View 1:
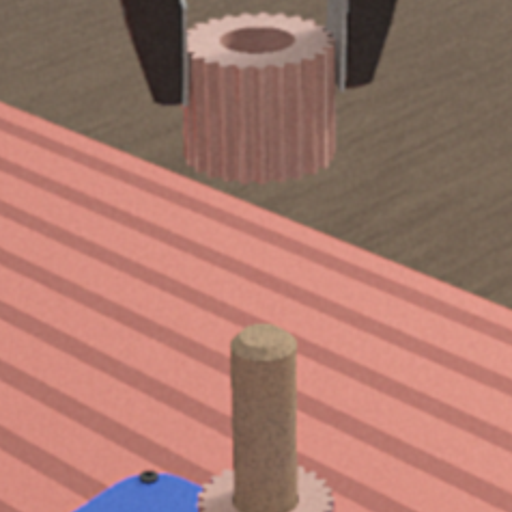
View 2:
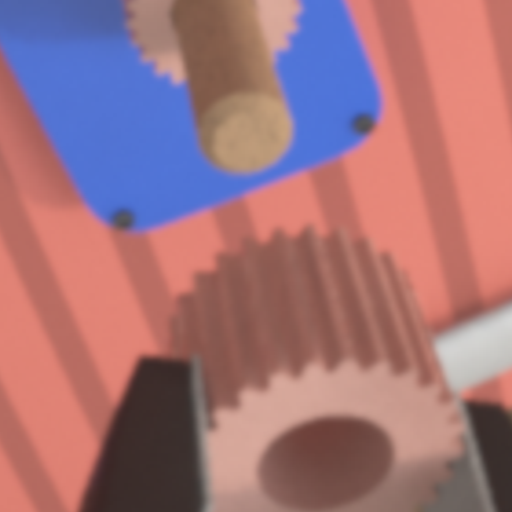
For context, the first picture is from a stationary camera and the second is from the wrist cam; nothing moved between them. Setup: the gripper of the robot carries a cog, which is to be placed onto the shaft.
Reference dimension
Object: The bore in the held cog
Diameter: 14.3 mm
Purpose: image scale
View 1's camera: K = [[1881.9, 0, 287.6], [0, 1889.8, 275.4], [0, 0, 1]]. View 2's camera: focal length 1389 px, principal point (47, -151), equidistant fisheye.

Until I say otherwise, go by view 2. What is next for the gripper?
It's lined up and straight, so push it straight on.
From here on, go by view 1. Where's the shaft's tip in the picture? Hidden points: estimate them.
(262, 335)
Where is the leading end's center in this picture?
(259, 152)
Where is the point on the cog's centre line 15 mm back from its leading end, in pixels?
(258, 79)
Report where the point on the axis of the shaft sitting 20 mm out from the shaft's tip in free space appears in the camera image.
(261, 246)
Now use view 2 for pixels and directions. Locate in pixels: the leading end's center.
(292, 325)
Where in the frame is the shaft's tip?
(247, 141)
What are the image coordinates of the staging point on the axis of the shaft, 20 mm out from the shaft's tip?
(268, 225)
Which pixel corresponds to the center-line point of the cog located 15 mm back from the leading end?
(314, 413)
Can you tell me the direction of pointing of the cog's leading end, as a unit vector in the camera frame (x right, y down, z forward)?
[-0.01, -0.34, 0.94]
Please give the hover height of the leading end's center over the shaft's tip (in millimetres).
40 mm
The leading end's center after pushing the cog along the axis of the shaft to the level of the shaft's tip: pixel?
(246, 141)
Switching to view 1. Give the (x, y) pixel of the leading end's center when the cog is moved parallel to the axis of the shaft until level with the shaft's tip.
(262, 335)
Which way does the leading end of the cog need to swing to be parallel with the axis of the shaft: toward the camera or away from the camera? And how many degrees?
0°
